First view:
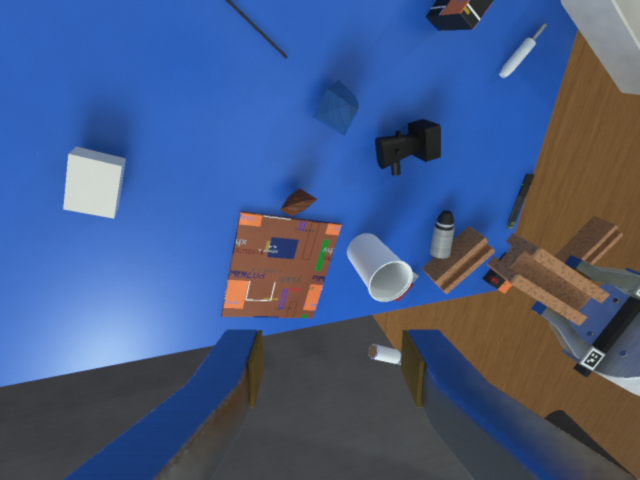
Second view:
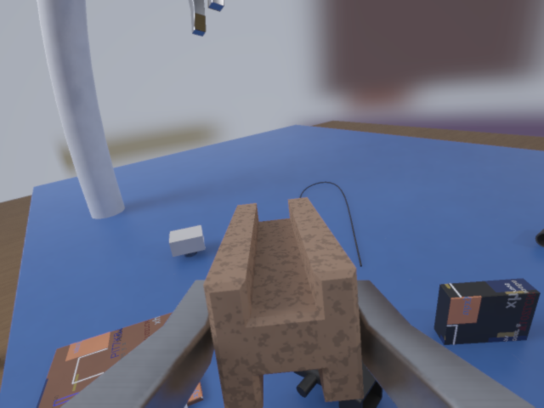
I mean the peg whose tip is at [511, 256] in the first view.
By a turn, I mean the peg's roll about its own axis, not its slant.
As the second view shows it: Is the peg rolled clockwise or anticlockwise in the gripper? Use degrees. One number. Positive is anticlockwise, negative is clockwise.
6.6
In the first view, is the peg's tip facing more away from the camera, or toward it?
Toward
